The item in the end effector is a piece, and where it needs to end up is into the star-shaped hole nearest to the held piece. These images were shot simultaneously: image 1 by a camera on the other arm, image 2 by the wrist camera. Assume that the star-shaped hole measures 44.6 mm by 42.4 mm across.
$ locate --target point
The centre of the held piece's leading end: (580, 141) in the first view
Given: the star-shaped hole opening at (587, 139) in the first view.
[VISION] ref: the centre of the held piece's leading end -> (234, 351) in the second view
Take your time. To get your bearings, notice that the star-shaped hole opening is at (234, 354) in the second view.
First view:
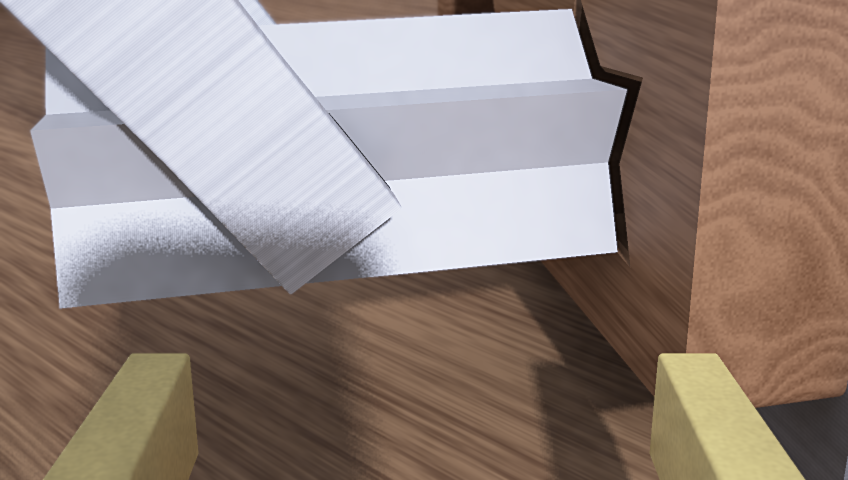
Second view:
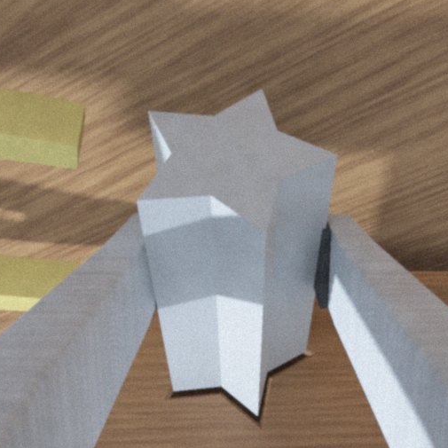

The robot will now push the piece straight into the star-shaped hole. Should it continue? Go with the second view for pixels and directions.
Yes. It's lined up and straight, so guide it straight in.

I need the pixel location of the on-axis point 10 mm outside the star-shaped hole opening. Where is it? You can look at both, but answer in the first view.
(530, 144)

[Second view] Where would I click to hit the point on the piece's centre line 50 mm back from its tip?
(232, 252)

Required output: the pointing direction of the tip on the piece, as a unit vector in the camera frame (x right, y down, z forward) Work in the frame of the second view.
[-0.04, 0.60, 0.80]

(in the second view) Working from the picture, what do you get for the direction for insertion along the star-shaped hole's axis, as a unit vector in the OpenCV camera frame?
[-0.04, 0.60, 0.80]

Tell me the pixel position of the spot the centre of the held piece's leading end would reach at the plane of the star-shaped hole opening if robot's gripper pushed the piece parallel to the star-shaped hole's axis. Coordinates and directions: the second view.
(234, 353)

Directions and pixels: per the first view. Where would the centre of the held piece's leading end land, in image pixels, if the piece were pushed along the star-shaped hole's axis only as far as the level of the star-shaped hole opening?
(587, 141)

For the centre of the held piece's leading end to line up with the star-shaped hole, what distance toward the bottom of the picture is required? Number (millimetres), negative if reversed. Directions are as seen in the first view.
-0.3

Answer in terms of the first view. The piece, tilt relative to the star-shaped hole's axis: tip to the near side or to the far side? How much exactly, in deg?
0°
